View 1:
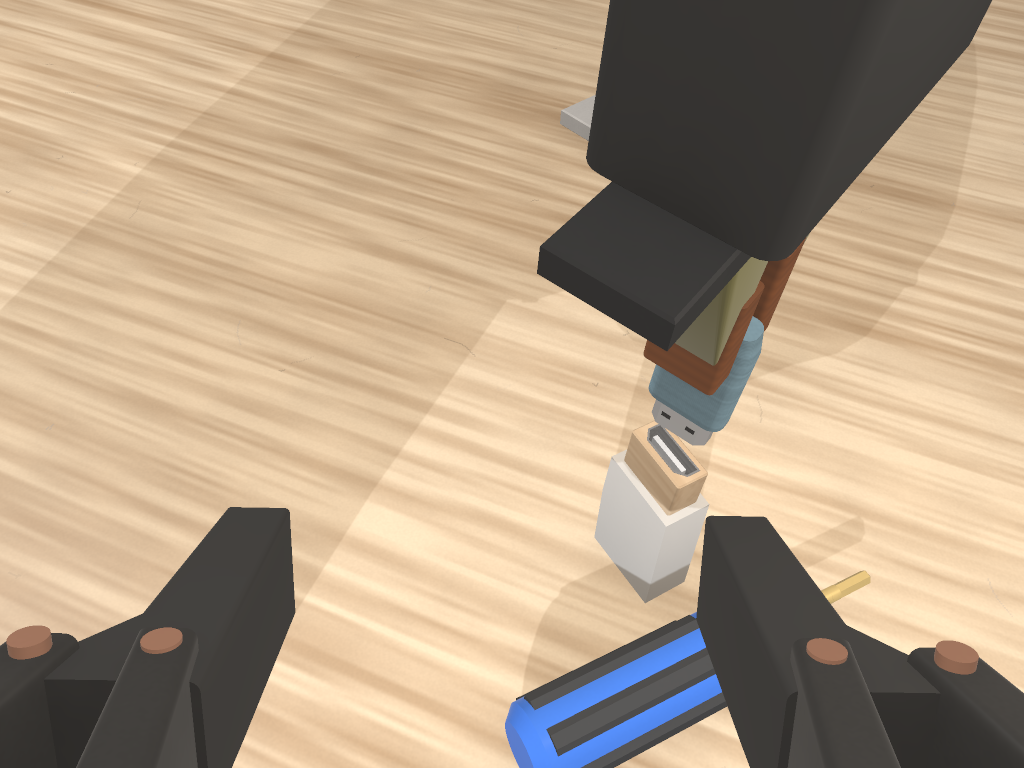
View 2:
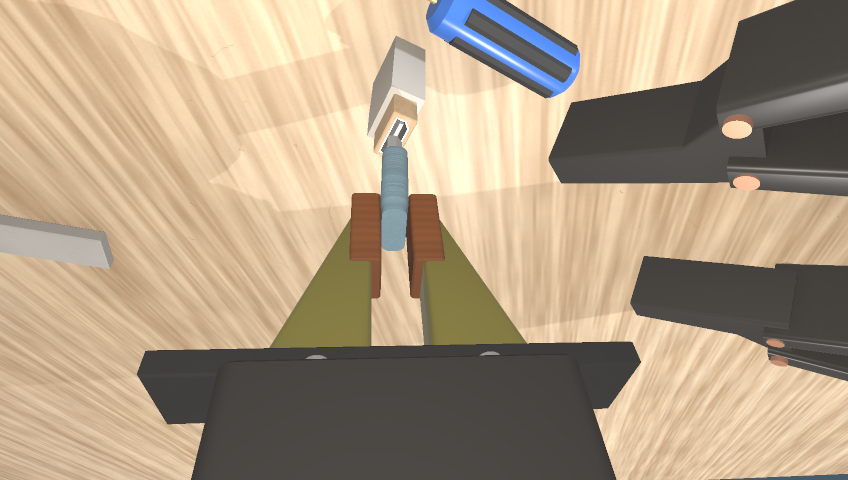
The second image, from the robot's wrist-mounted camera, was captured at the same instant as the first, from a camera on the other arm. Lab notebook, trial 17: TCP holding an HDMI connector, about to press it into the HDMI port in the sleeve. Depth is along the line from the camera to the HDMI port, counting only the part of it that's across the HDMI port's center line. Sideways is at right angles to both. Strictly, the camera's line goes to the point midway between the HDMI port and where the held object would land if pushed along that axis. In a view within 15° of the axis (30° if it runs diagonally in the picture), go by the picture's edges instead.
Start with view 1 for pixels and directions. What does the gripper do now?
Twist the HDMI connector 22° clockwise, as seen from its tail end. Then push it straight in.
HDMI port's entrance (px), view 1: [670, 451]
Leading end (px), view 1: [678, 427]
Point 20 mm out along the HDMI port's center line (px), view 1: [689, 397]
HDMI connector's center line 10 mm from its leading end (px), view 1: [689, 401]
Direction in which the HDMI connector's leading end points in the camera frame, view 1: [-0.09, 0.61, 0.78]
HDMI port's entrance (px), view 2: [394, 137]
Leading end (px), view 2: [394, 153]
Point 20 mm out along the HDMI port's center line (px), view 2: [394, 173]
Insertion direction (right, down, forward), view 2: [-0.03, -0.72, 0.70]
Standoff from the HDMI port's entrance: 9.1 mm
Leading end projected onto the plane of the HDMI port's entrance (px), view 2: [394, 137]
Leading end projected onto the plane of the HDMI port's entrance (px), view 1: [670, 451]

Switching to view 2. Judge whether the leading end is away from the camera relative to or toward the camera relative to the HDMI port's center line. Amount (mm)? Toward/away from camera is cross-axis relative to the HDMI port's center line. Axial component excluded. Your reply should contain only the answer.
0.0 mm
